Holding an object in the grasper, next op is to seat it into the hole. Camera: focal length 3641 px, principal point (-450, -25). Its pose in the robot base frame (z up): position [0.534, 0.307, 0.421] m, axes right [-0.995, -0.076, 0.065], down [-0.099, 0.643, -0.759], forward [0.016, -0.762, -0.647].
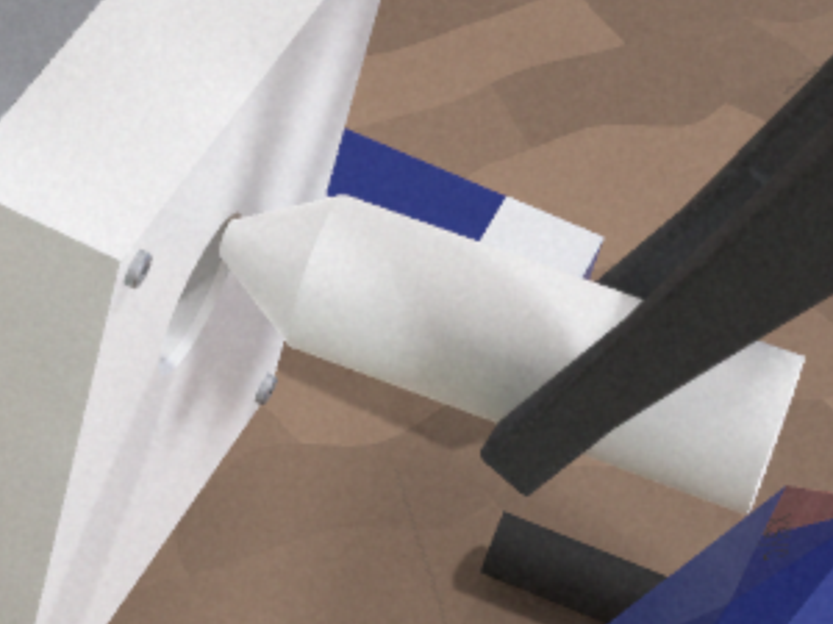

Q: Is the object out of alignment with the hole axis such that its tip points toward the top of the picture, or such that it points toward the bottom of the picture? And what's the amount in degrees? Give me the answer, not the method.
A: down, 5°
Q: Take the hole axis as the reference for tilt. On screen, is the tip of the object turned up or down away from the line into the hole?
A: down
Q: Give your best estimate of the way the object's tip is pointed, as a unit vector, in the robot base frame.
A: [0.91, -0.41, -0.05]
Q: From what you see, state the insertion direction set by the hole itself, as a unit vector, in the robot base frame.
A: [0.88, -0.48, 0.00]
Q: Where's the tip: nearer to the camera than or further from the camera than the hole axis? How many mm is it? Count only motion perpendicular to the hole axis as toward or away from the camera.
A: nearer, 7.5 mm
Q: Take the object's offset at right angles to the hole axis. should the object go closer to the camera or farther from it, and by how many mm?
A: farther from the camera, 7.5 mm
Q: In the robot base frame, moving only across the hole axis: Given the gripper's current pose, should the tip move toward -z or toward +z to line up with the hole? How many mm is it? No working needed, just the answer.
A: -z, 11.1 mm
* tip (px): (225, 237)
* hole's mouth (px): (200, 294)
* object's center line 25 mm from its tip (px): (410, 304)
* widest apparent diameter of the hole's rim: 160 px
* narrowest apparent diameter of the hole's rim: 31 px
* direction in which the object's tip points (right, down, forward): [-0.88, -0.32, 0.35]
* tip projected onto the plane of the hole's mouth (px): (216, 233)
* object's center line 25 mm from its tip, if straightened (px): (403, 320)
